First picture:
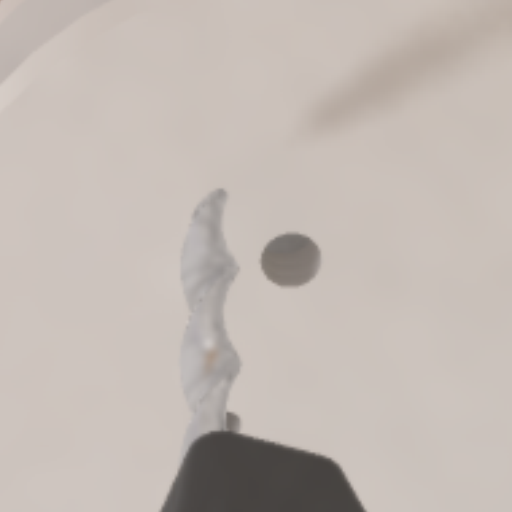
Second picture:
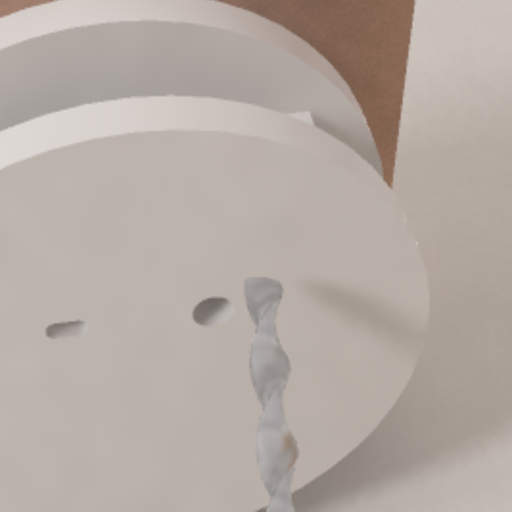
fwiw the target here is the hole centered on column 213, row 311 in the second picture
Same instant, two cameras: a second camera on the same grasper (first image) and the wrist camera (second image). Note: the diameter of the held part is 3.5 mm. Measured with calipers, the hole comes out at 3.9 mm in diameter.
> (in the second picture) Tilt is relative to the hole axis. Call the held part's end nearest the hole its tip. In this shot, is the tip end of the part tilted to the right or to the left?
It's tilted to the right.
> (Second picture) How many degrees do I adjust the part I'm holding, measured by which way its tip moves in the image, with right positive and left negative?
-9°
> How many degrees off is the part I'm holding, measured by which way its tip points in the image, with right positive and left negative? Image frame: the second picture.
9°
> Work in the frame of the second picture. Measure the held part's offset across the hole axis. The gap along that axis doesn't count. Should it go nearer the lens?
No
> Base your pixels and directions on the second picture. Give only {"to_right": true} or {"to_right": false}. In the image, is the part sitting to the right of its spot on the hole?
{"to_right": true}
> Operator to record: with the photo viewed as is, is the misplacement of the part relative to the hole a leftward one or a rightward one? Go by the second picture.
Rightward
